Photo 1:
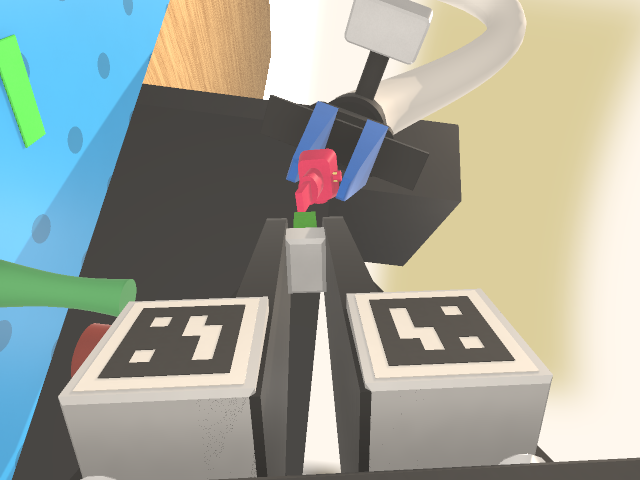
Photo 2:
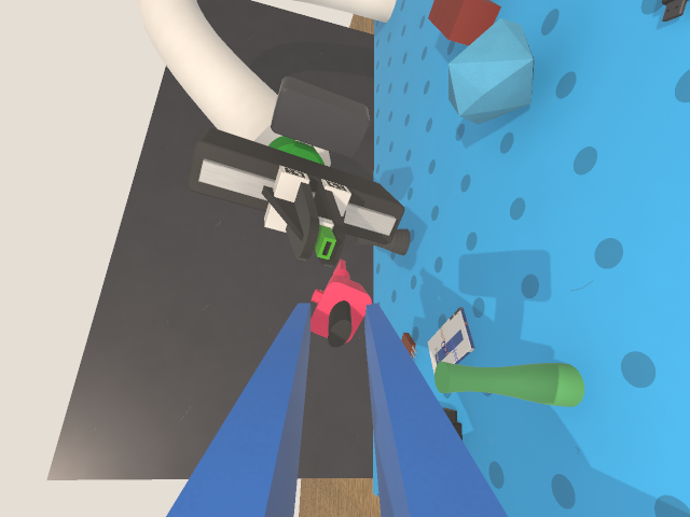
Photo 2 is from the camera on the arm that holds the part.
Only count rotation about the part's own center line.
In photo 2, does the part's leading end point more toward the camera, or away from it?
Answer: Away
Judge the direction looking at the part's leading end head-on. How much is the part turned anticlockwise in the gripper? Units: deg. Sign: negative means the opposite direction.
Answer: 25
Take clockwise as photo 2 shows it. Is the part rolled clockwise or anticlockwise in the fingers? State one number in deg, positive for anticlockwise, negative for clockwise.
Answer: -25
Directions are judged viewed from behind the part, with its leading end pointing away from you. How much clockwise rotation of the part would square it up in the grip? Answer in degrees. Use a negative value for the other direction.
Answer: -25
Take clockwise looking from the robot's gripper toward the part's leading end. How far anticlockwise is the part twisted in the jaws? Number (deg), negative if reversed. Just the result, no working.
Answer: -25
